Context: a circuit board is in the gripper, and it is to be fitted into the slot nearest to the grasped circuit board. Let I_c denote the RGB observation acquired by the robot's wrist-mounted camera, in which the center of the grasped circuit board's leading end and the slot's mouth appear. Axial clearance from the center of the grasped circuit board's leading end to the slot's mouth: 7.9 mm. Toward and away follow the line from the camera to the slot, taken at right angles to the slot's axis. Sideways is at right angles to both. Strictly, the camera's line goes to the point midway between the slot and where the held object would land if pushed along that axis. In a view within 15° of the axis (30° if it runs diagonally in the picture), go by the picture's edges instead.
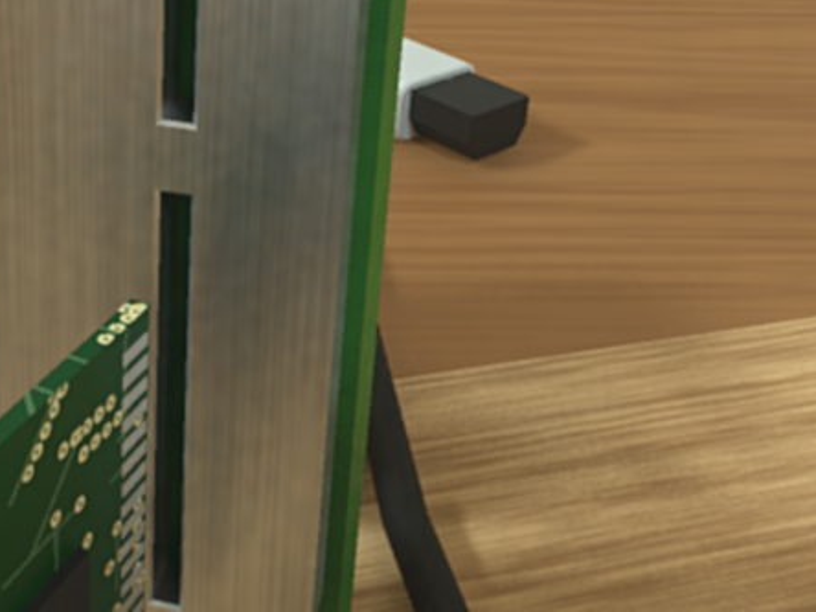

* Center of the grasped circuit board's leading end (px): (138, 515)
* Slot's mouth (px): (169, 414)
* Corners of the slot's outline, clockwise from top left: (158, 192), (190, 197), (178, 608), (150, 602)
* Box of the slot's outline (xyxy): [150, 192, 190, 608]
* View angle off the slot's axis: 39.6 degrees
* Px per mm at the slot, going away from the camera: 9.3
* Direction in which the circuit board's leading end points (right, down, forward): [0.45, -0.32, 0.84]
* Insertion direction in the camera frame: [0.25, -0.34, 0.91]
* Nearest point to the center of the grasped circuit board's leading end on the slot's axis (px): (139, 472)
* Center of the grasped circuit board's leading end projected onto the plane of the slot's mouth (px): (168, 455)
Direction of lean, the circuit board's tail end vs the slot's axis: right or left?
Left
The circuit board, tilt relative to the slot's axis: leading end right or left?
Right
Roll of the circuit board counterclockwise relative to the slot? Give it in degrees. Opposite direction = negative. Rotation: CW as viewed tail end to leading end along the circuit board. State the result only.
-0.3
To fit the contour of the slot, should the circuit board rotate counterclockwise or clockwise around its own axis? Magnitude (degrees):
Counterclockwise, 0.3 degrees
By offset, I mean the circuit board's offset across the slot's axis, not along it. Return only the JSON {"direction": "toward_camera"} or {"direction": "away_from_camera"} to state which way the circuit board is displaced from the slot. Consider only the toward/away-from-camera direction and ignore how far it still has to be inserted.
{"direction": "away_from_camera"}
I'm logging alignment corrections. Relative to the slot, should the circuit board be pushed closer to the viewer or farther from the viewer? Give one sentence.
It should be pushed closer to the viewer.
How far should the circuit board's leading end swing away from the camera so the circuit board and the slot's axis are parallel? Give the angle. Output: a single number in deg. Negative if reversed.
4.9
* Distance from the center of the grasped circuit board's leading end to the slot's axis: 4.3 mm
